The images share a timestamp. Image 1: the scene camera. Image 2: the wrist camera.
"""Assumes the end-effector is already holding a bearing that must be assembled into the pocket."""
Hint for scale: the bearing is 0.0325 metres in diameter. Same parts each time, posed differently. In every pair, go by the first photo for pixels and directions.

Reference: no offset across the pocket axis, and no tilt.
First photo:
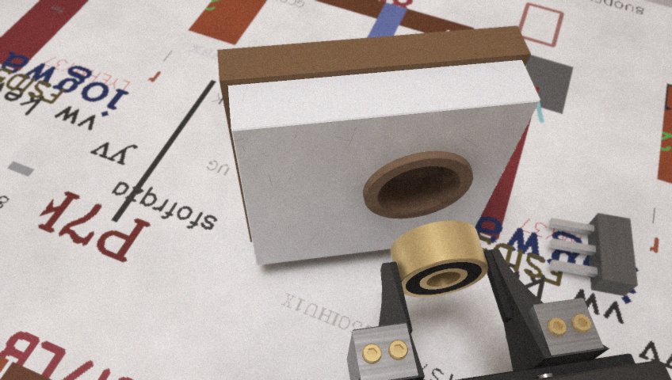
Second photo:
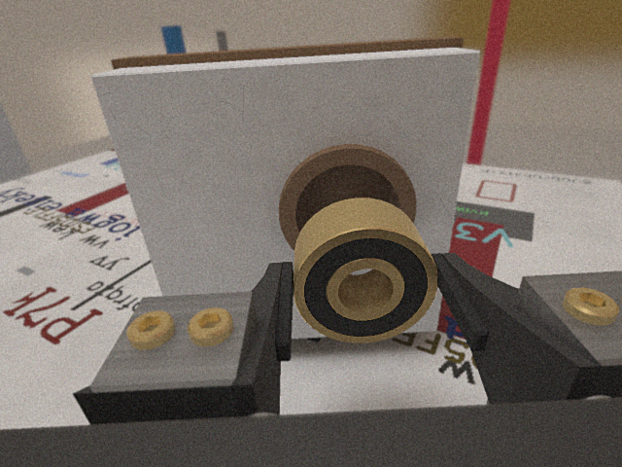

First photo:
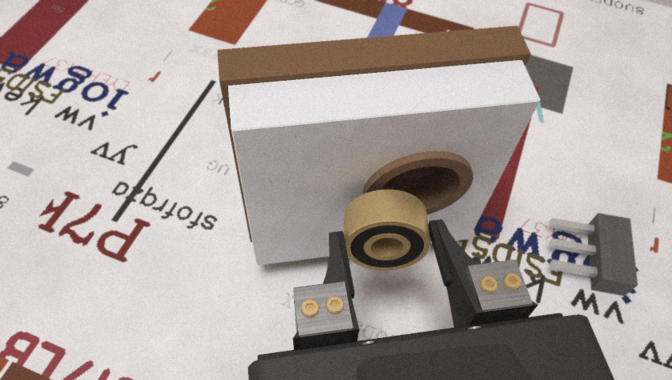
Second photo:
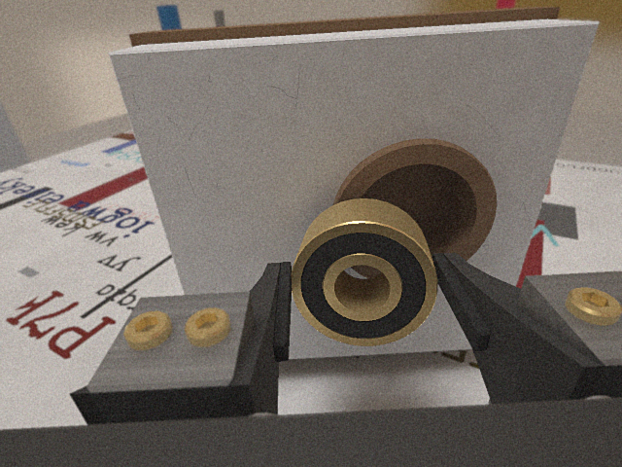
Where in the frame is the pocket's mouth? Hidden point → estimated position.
(418, 190)

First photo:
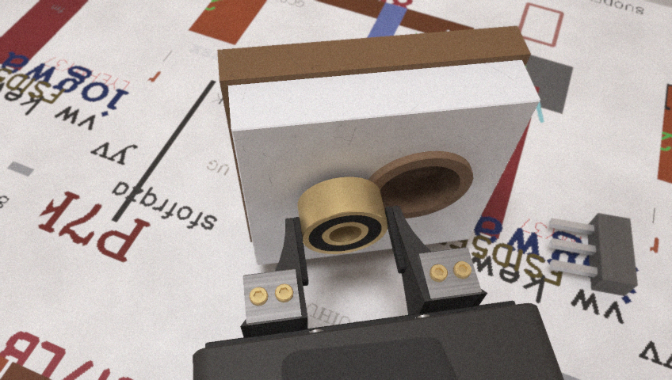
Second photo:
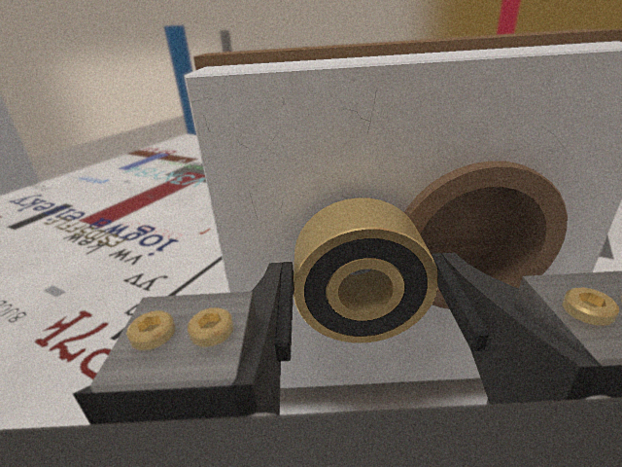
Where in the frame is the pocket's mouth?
(418, 190)
